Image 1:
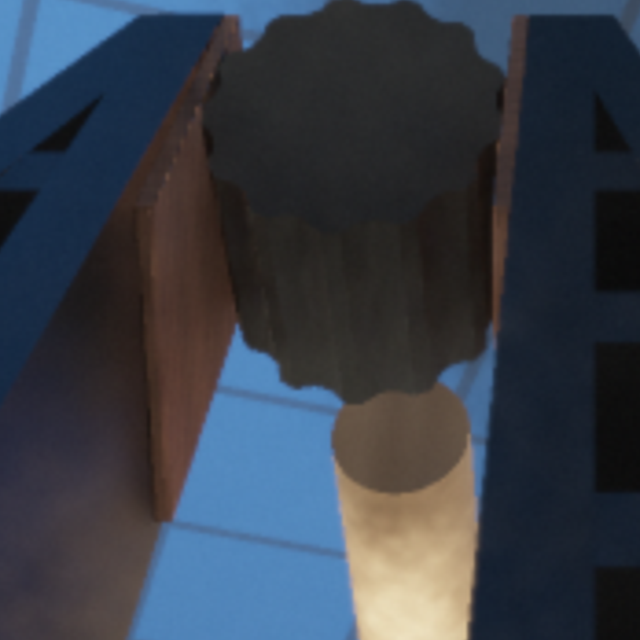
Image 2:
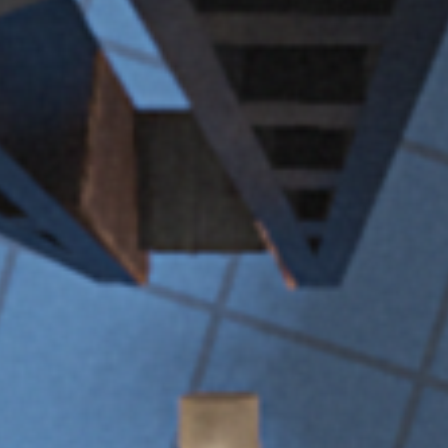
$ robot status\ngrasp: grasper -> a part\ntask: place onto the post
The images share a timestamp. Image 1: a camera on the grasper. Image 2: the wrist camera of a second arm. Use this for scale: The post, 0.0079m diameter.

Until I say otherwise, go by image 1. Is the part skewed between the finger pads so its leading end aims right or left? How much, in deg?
0°

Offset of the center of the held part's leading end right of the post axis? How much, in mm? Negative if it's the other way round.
-0.5

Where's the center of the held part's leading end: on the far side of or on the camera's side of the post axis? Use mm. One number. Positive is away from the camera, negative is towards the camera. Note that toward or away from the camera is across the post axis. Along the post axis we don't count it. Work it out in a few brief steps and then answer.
Image 1: leading end at (374, 280), post at (400, 432)
Image 2: leading end at (211, 248), post at (219, 396)
Let g be the gap along the axis, d the offset away from image 1's camera, and s the offset to the right in image 1
s ≈ -0.5 mm
In image 1 it looks 7.6 mm out along the axis: 0.58 g + 0.82 d = 7.6
In image 2 it looks 14.6 mm out along the axis: 0.99 g + 0.13 d - 0.01 s = 14.6
Solving: g = 14.9 mm, d = -1.3 mm
Answer: -1.3
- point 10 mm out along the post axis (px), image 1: (388, 320)
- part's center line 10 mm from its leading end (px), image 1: (360, 156)
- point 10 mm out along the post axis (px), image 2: (217, 297)
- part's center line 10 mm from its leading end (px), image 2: (209, 146)
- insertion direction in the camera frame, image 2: [-0.01, 0.99, 0.12]
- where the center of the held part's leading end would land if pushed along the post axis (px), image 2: (213, 397)
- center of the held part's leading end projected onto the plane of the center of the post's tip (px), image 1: (394, 451)

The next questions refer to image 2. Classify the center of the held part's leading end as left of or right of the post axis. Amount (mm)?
0.5 mm left
